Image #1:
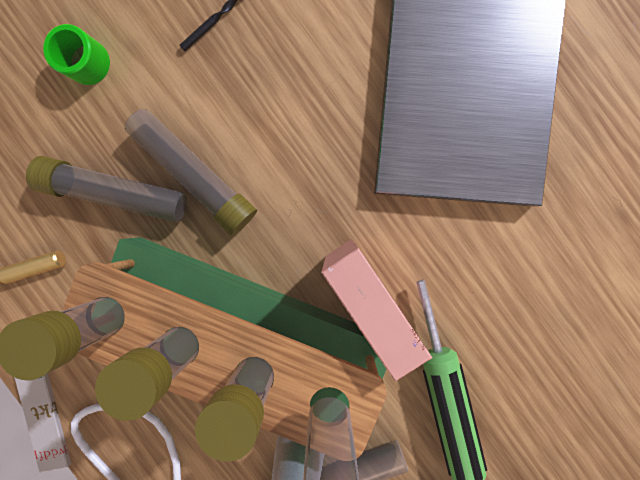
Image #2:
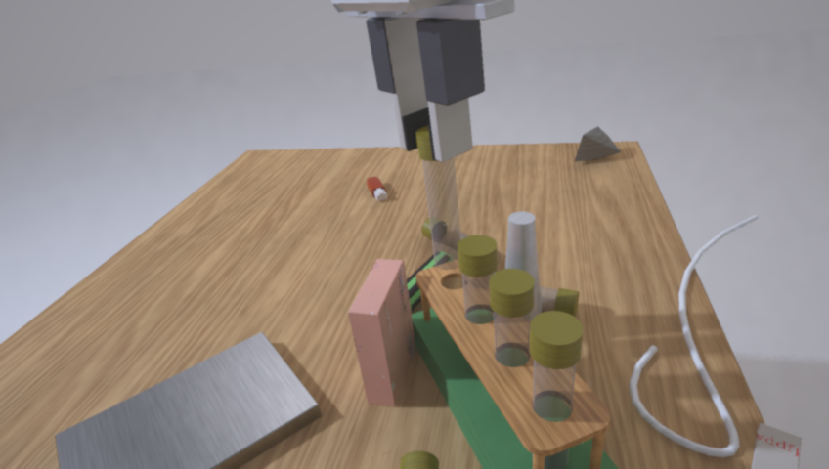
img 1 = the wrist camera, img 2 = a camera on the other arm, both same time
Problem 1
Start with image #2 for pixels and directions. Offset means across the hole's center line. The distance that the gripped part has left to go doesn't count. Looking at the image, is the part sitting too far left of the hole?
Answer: Yes
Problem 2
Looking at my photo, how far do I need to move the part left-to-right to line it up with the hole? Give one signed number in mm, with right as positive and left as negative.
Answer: +2.6 mm
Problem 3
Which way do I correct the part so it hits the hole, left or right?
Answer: right
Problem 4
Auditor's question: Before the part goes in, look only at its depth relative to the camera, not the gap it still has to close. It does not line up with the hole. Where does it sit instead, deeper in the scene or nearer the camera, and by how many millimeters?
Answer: Nearer the camera, 2.1 mm
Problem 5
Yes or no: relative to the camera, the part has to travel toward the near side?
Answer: No
